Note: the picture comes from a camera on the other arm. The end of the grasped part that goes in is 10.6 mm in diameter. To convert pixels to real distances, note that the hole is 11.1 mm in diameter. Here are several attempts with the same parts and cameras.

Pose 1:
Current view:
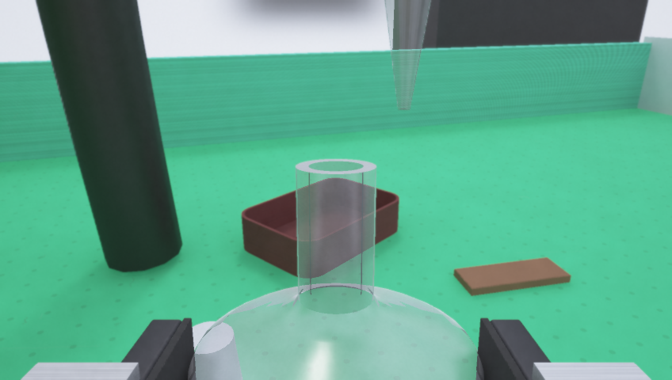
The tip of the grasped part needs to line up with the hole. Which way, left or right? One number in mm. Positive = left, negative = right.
+12.7
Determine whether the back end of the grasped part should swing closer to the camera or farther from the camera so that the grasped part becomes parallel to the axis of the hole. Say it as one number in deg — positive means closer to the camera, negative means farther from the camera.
0

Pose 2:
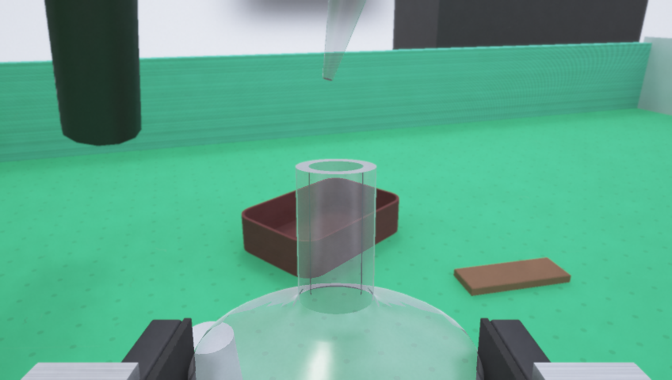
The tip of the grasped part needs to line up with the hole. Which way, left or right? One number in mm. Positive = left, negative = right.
-1.7
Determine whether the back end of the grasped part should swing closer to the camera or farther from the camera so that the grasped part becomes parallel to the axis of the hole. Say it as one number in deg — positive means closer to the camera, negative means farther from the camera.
-10

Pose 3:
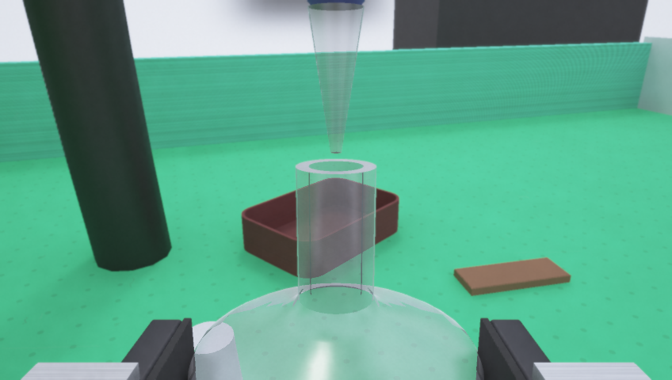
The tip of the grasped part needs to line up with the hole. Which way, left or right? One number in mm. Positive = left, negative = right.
0.0
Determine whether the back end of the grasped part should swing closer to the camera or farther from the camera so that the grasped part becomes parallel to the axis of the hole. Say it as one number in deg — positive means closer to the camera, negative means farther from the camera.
0

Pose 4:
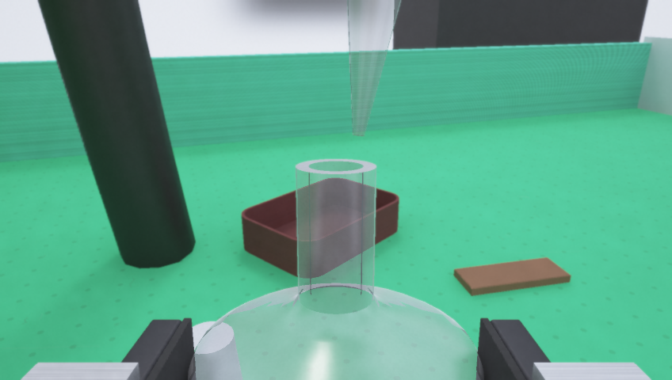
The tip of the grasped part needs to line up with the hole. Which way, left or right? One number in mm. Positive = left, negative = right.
+4.3
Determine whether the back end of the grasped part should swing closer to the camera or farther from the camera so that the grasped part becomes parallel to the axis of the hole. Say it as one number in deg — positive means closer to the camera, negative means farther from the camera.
+4

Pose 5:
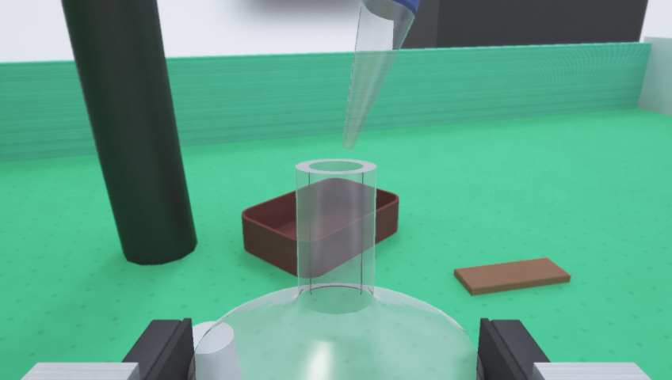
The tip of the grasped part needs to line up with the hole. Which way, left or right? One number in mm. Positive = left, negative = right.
+2.2
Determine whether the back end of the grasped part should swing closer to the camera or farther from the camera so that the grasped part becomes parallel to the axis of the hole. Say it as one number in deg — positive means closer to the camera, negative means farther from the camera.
+13

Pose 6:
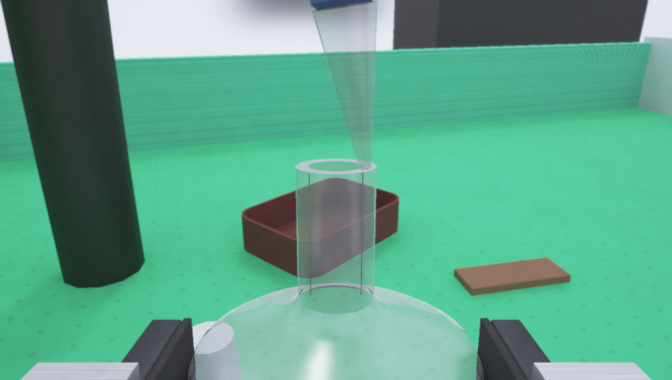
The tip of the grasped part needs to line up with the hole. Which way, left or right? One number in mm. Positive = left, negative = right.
+5.6
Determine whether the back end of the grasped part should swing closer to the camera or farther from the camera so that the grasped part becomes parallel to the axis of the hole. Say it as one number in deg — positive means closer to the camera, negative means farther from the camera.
-6

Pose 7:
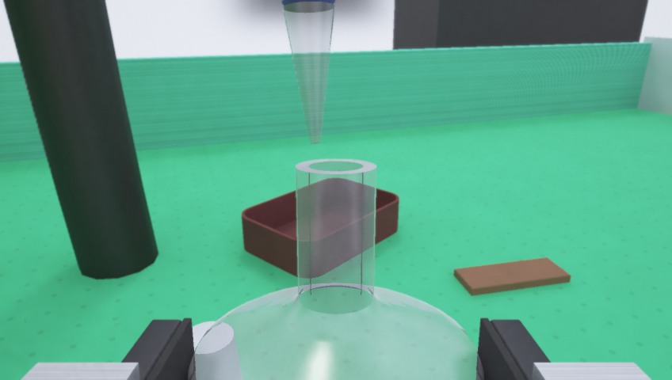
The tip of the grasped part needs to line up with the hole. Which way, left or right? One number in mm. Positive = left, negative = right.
-4.2
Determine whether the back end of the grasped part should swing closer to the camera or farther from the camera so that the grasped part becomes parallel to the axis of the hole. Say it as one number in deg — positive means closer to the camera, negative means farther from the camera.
+4

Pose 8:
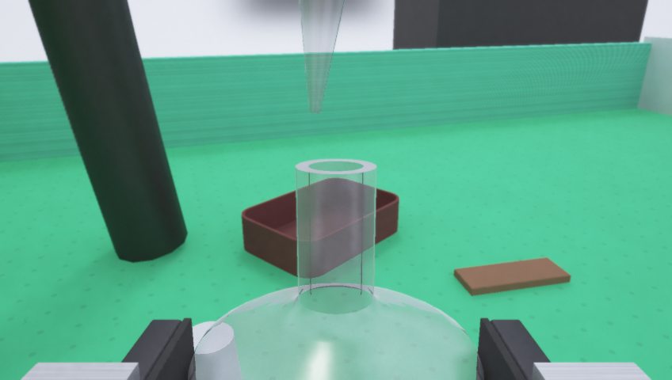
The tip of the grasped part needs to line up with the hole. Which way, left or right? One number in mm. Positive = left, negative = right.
-4.2
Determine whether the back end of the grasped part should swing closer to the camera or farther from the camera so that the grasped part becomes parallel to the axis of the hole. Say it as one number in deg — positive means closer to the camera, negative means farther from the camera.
+3
